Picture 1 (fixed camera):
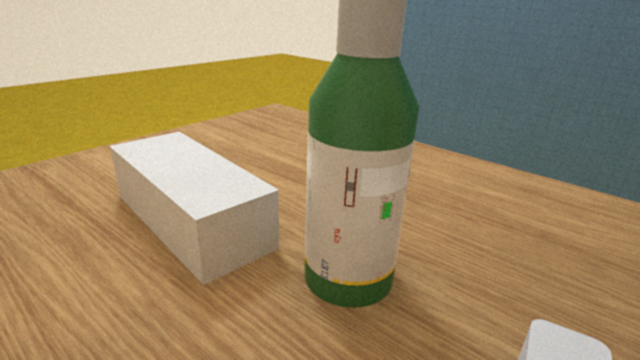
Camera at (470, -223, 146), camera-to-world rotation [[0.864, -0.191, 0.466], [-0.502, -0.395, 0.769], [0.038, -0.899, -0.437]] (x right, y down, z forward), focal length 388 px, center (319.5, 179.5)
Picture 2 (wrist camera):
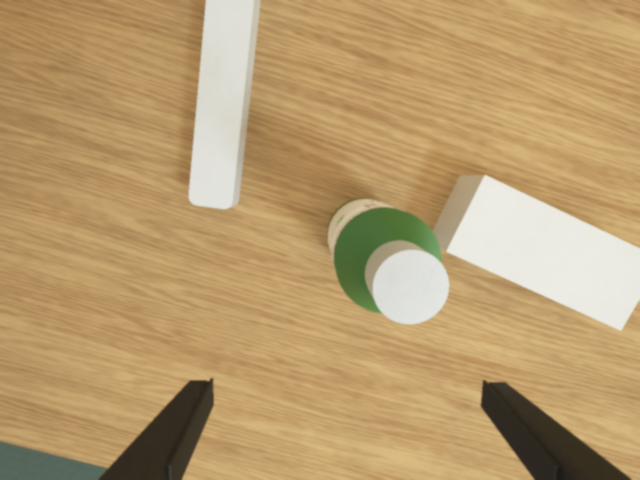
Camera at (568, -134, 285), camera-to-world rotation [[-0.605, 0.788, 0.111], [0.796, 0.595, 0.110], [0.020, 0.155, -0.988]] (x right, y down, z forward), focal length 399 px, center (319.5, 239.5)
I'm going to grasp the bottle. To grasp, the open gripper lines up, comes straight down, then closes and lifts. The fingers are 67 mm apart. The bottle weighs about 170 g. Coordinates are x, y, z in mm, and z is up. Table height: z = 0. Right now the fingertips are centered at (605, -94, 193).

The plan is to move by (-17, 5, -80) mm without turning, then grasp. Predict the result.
It's held firmly, and lifts cleanly.

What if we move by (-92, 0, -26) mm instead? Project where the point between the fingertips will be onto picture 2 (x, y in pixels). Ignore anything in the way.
(536, 105)

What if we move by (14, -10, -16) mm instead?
(286, 379)

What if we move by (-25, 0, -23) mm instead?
(393, 288)

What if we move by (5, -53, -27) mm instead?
(192, 259)
